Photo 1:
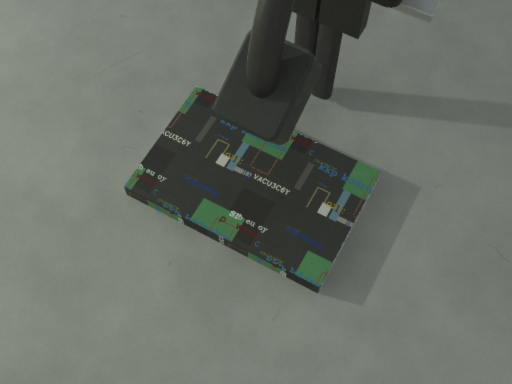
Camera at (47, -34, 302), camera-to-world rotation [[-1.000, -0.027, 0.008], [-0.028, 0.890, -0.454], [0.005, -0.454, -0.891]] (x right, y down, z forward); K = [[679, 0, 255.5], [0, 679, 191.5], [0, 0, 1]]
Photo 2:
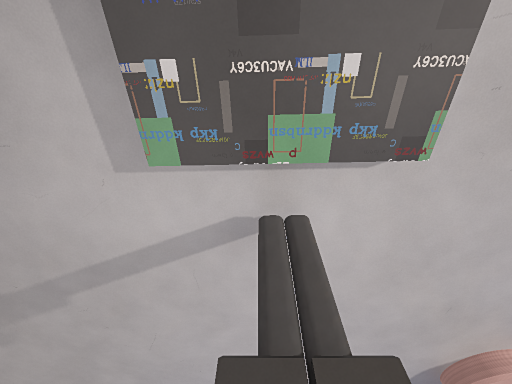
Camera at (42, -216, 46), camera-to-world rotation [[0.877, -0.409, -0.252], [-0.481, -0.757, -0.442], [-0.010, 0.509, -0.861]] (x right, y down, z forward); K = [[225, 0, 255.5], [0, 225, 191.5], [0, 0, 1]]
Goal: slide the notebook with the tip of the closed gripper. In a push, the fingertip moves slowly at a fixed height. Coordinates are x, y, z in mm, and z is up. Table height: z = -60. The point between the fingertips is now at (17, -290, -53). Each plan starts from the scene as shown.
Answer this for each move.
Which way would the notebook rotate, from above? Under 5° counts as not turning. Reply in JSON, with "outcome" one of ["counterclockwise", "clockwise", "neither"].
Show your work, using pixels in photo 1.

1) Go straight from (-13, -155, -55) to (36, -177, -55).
Center of mass: (253, 183)
Path: (368, 294) to (278, 255)
Looking along the push, its line passes 35 mm left of the center of mass.
Pushing on the left turns it clockwise.
Answer: {"outcome": "clockwise"}

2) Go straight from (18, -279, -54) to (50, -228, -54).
Center of mass: (253, 183)
Path: (310, 104) to (257, 173)
Looking along the push, its line passes 2 mm right of the center of mass.
That leaves almost no lever to turn it.
Answer: {"outcome": "neither"}
